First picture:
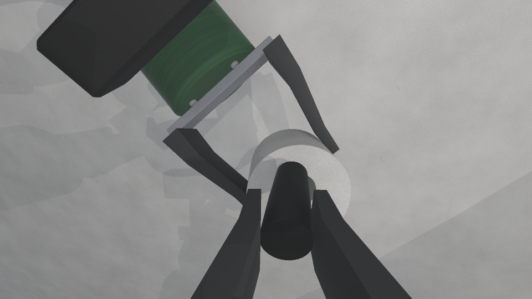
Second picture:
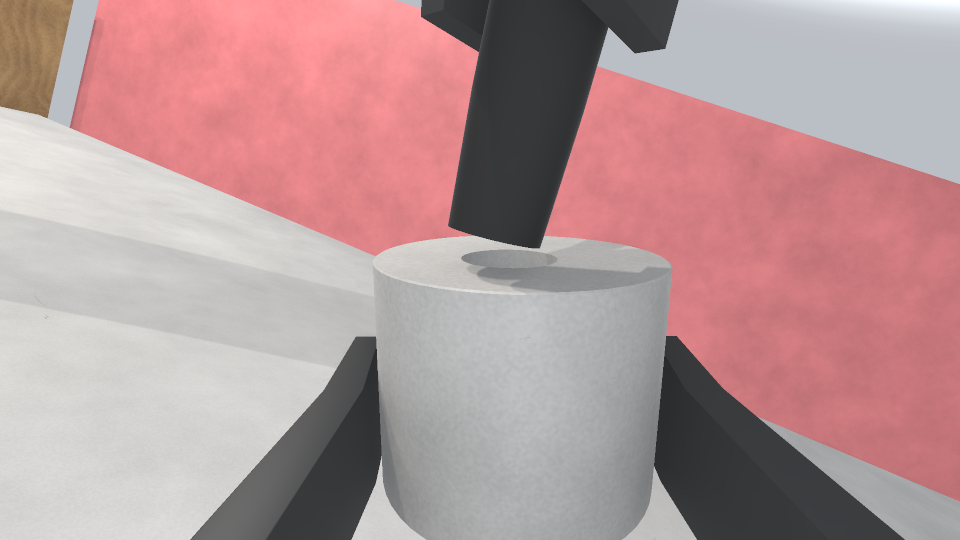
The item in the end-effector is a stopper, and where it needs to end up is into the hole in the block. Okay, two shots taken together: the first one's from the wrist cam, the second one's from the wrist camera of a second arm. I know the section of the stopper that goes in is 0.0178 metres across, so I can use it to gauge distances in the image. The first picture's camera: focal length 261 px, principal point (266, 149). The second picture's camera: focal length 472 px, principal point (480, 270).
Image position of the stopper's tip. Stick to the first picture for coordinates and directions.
(291, 175)
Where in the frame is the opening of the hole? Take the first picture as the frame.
(298, 190)
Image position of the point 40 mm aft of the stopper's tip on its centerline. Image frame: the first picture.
(286, 233)
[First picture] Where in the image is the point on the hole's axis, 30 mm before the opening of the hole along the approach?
(308, 219)
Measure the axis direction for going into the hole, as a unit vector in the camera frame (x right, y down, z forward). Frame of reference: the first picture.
[-0.01, -0.26, 0.97]
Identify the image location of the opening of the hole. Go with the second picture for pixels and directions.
(509, 258)
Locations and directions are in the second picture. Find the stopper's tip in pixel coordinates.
(494, 236)
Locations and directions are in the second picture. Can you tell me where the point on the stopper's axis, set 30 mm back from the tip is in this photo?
(540, 46)
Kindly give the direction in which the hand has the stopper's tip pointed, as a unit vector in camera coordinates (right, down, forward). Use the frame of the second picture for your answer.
[-0.23, 0.96, 0.15]
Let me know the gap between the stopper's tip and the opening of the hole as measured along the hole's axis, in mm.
5.7 mm
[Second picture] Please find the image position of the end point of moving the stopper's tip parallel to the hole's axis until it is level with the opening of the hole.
(493, 270)
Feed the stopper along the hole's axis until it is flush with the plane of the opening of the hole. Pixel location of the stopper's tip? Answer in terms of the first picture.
(290, 171)
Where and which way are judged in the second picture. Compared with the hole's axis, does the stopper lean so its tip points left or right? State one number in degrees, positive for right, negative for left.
-13
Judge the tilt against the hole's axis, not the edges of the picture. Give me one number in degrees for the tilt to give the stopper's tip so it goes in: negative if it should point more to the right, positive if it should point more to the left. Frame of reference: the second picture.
-13°
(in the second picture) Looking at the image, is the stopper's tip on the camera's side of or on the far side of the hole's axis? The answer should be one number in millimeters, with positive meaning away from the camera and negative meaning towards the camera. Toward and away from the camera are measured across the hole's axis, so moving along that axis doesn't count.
-11.1
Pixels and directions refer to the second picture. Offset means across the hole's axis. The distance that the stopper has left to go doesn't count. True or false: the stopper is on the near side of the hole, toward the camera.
True
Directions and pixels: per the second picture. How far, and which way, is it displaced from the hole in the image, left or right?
2.7 mm left
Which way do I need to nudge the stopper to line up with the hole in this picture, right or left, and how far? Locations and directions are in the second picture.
Right, 2.7 mm
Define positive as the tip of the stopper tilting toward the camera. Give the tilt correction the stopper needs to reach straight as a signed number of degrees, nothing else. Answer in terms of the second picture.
-4
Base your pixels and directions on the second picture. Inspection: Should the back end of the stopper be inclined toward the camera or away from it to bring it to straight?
The back end should be inclined 4° toward the camera.
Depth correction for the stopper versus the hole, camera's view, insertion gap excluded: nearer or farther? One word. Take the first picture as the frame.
farther
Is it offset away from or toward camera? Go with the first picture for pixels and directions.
Toward
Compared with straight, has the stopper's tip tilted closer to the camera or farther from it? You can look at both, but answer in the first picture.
Closer to the camera.
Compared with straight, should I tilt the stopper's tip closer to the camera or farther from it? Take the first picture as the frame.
Farther from the camera.
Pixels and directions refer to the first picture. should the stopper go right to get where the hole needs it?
yes
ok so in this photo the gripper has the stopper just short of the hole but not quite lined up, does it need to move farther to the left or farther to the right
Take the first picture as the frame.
farther to the right
